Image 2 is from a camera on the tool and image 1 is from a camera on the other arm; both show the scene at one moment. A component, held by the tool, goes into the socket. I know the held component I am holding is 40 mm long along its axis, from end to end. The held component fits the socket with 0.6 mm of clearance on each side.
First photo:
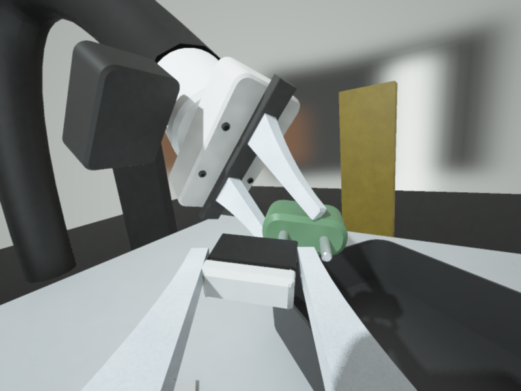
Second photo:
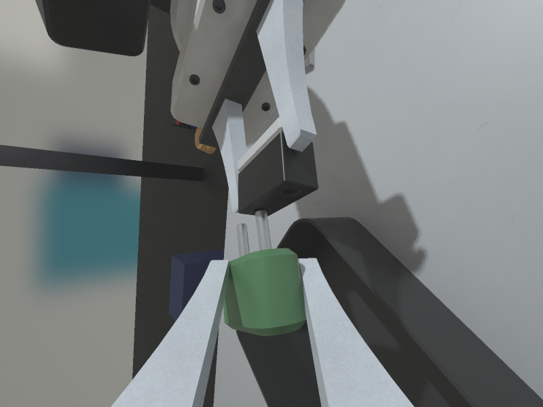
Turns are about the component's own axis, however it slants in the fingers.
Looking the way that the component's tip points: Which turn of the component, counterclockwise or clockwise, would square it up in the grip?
Counterclockwise
